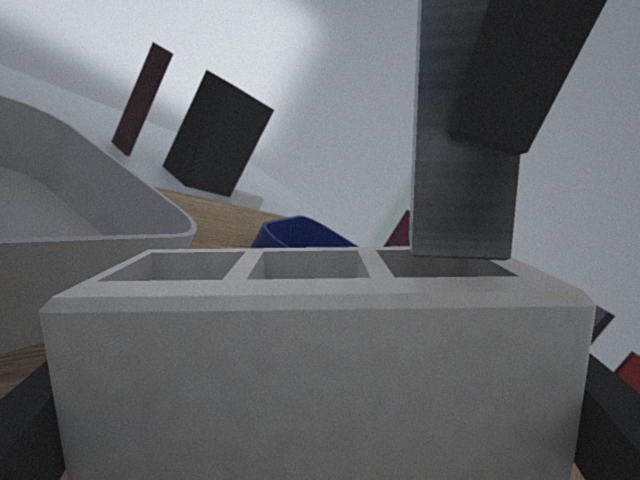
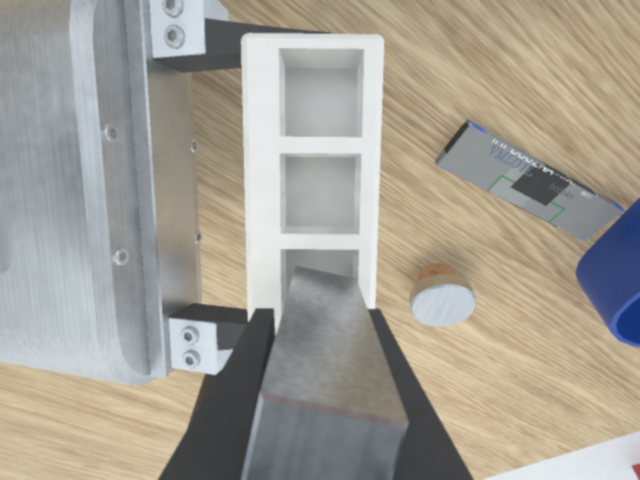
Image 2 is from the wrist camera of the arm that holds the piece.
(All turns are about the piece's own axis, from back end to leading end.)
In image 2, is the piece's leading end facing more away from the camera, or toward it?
Away

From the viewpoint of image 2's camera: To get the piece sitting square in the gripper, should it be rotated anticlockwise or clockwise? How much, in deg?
12° anticlockwise

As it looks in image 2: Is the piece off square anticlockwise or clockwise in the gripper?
Clockwise
